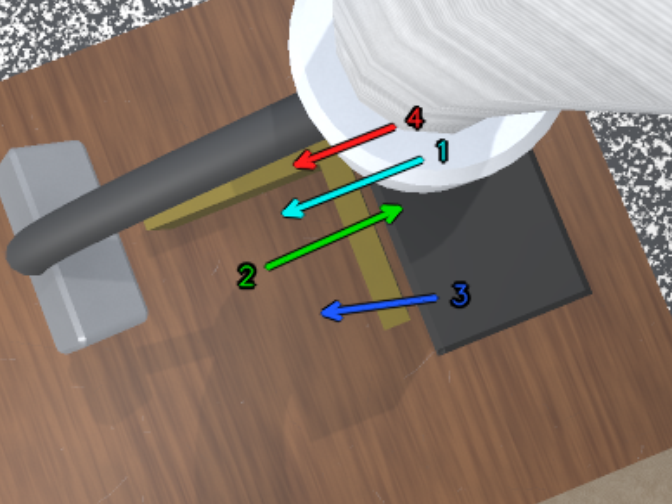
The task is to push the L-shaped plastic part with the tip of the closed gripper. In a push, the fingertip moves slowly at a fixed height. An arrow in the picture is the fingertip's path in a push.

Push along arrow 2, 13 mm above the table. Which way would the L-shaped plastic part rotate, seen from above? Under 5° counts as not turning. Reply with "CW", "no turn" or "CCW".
CCW

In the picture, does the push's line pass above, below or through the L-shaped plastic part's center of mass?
Below it

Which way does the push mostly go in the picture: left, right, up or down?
right
